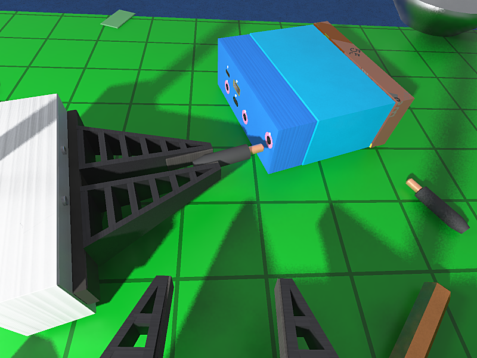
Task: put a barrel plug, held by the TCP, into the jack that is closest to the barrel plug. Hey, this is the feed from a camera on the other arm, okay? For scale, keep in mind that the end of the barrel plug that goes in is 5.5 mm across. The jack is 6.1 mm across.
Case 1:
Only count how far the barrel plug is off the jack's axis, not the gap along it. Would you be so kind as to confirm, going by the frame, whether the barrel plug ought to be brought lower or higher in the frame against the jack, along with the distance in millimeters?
Higher, 3 mm
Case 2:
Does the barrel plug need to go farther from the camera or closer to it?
Farther from the camera, by 3 mm.
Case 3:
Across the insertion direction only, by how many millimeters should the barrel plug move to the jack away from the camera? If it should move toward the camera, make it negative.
+3 mm
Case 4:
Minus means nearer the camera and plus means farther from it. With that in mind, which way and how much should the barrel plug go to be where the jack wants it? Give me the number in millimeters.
+3 mm
